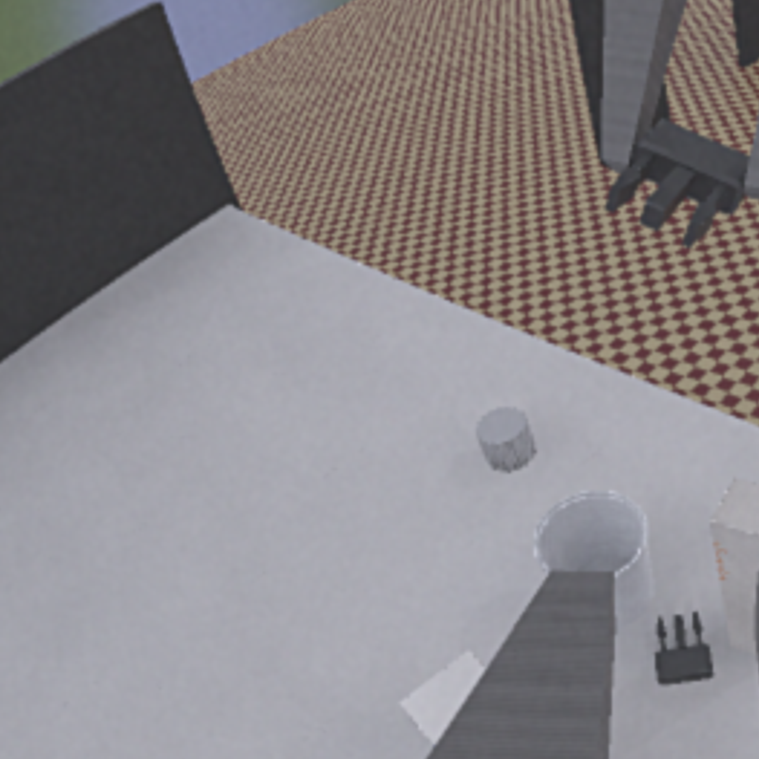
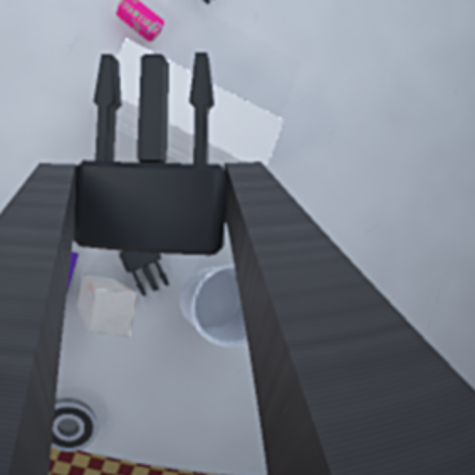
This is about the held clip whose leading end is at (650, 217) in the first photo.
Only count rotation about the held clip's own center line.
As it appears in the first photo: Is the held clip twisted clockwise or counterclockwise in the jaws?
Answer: Clockwise
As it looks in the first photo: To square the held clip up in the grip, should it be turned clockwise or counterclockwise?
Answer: Counterclockwise
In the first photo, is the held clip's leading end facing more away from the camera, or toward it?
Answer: Toward
